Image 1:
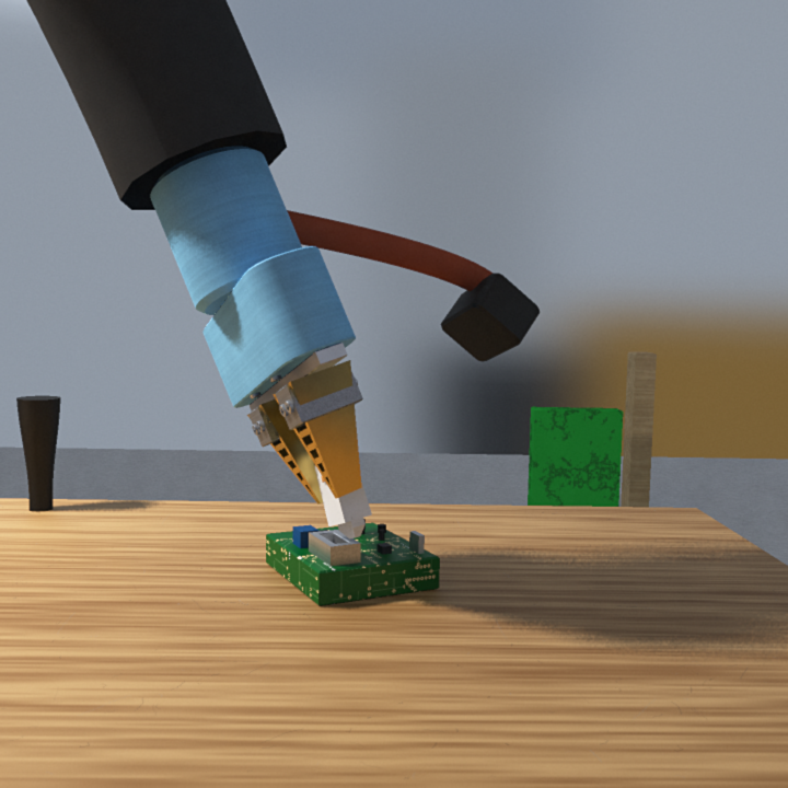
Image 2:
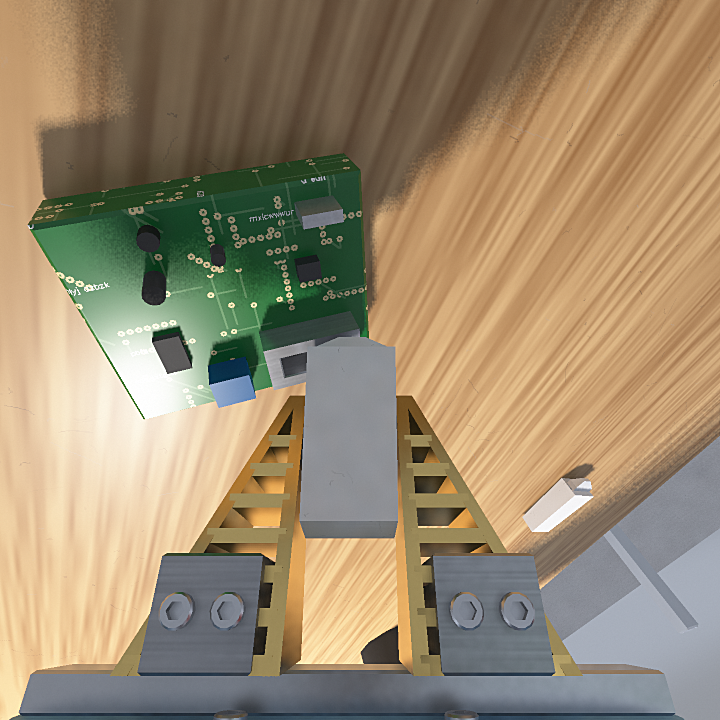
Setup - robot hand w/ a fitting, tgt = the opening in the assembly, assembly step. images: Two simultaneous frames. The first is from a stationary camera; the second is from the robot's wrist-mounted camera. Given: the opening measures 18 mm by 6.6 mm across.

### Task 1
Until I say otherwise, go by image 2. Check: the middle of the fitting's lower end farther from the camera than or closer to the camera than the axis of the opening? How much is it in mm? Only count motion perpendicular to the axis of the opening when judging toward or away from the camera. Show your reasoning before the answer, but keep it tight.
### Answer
Image 2: tip at (352, 340), opening at (315, 360)
Image 1: tip at (354, 537), opening at (334, 537)
Let g be the gap along the axis, d the offset away from image 2's camera, and s the offset to the right in image 2
s ≈ 10.9 mm
In image 2 it looks -1.6 mm out along the axis: 0.67 g + 0.74 d - 0.05 s = -1.6
In image 1 it looks 0.1 mm out along the axis: 0.97 g - 0.15 d - 0.21 s = 0.1
Solving: g = 2.0 mm, d = -3.2 mm
So: 3.2 mm closer
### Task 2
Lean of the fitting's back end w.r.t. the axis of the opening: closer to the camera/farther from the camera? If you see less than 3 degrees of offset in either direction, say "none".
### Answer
farther
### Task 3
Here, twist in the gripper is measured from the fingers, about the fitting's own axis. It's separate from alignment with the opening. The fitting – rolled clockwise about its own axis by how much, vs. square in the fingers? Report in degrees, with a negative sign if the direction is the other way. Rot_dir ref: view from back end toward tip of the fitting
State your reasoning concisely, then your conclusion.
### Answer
Across its tip, its midline runs from (338, 340) to (365, 340)
Square in the fingers, that would run from (338, 340) to (365, 340)
So it's rolled about 0°
So: 0
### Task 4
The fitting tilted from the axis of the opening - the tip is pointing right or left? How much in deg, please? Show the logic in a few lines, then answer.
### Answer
Tip at (352, 340)
30 mm back along its center line: (350, 444)
If it were straight, that would be at (393, 424)
The difference has a component of 47.0 px left
At about 4.64 px/mm, that's 47.0 / 4.64 = 10.1 mm
Its back end leans asin(10.1 / 30) = 20° that way, so its tip points right
So: 20 degrees right
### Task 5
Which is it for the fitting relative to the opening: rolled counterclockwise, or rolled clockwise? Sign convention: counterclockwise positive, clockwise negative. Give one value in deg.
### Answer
-2
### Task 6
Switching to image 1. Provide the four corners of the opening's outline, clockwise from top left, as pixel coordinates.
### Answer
(319, 533), (333, 532), (349, 542), (335, 543)
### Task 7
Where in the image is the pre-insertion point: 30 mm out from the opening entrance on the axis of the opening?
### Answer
(335, 471)
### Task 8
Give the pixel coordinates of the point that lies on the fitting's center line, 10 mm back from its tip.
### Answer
(348, 515)
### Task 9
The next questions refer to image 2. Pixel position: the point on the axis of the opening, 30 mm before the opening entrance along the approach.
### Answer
(347, 445)
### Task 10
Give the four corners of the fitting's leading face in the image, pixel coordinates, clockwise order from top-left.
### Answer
(338, 337), (365, 337), (365, 343), (338, 343)
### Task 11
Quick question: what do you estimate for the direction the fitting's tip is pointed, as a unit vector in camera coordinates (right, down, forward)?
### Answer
[0.00, -0.79, 0.62]
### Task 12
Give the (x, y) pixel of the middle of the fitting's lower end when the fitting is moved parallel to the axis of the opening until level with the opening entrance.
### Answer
(350, 335)
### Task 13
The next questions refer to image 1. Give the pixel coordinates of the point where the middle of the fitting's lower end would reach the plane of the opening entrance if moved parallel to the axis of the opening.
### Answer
(354, 542)
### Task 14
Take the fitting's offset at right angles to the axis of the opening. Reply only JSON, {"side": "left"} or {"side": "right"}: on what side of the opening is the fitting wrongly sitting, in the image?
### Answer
{"side": "right"}
